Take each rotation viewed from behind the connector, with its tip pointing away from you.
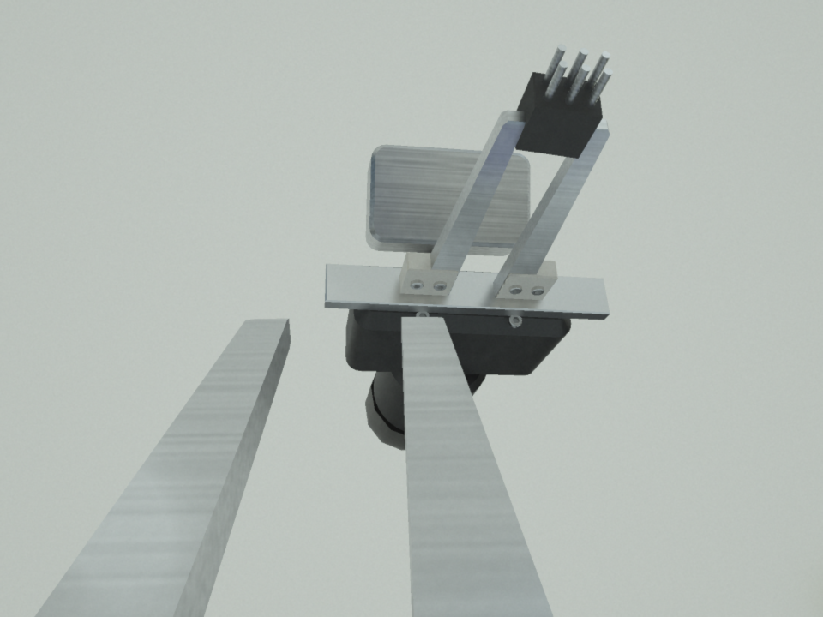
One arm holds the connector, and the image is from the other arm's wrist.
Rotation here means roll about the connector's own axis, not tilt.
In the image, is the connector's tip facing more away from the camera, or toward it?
toward

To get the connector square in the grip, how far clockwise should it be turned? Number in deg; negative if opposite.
4
